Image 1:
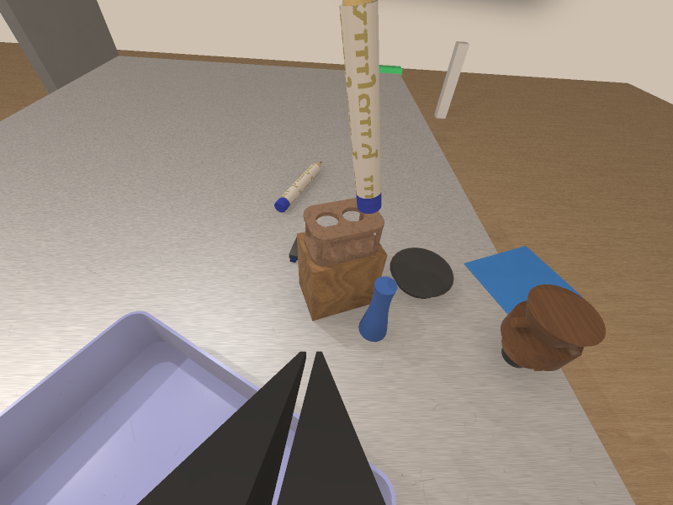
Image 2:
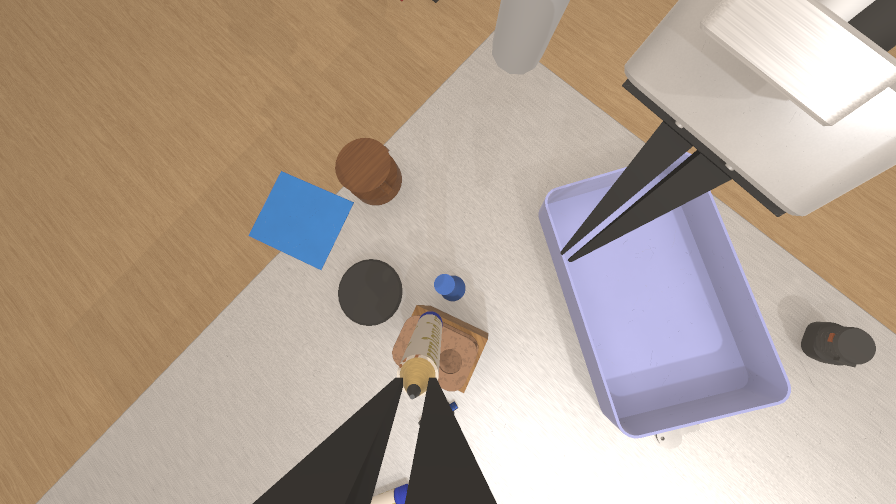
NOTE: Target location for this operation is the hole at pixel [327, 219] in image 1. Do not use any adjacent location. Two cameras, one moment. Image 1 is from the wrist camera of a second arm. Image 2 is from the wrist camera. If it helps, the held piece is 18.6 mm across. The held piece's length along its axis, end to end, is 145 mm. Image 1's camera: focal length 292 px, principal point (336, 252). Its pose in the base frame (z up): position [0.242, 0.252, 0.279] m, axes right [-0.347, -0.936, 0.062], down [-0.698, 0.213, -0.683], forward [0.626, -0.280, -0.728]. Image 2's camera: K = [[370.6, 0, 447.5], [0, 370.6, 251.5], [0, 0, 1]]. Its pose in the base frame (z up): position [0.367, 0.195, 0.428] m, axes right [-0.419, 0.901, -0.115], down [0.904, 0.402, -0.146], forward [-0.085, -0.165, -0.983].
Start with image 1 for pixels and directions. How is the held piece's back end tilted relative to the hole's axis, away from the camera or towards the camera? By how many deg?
0°
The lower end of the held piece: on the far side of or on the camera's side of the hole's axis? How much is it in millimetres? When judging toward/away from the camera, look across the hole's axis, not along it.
Camera's side, 10.8 mm
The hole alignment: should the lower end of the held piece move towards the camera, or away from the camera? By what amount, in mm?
Away, 10.8 mm
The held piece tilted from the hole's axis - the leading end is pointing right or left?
Right
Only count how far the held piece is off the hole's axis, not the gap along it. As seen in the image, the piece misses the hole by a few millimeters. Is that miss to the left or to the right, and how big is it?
To the right, 32.6 mm
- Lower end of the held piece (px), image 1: (369, 207)
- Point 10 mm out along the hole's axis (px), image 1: (328, 210)
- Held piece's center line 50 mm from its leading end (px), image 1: (366, 145)
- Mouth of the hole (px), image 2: (450, 361)
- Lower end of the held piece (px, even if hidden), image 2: (430, 323)
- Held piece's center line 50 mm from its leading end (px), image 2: (426, 338)
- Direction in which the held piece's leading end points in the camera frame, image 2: [0.00, 0.00, 1.00]
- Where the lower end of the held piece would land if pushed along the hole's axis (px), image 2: (435, 321)
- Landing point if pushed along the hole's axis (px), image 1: (364, 231)
